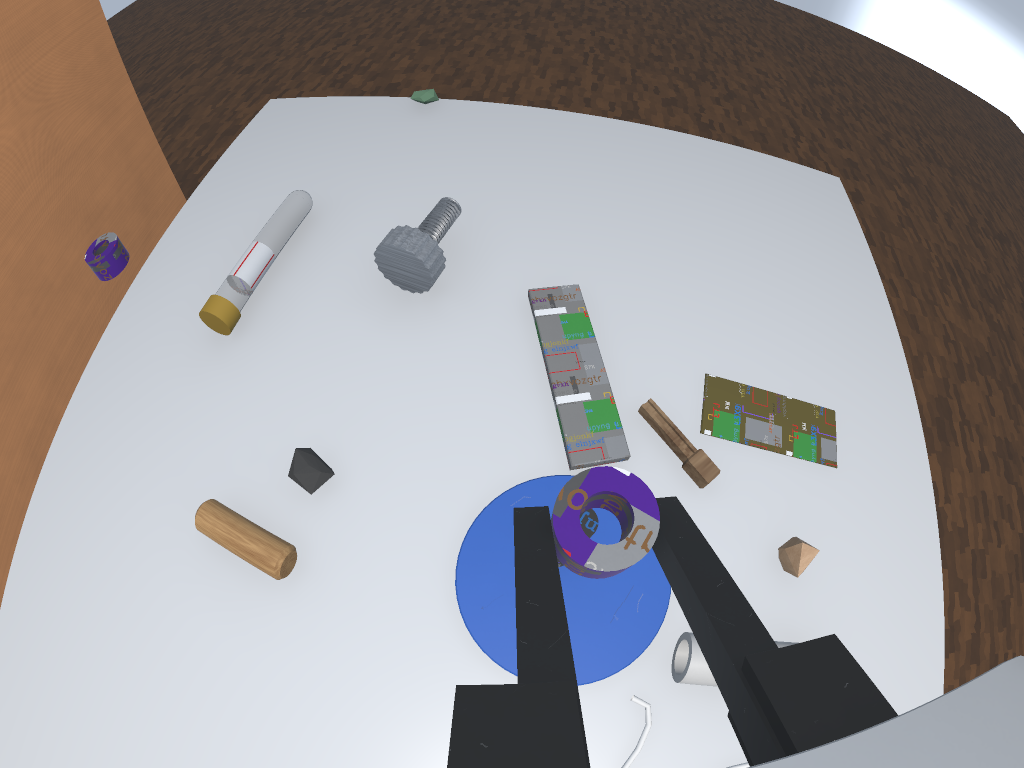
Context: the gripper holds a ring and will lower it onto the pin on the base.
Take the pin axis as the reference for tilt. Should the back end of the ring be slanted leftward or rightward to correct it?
It should be slanted rightward.
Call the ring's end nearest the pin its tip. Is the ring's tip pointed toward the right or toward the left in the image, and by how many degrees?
Toward the right, 4°
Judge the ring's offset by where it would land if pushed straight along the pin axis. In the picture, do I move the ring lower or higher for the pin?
Move it higher in the picture.
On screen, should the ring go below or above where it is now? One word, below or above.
above
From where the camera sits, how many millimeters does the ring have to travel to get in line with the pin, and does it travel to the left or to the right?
4.8 mm, to the left
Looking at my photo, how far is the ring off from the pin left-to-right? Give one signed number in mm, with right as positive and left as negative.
+4.8 mm
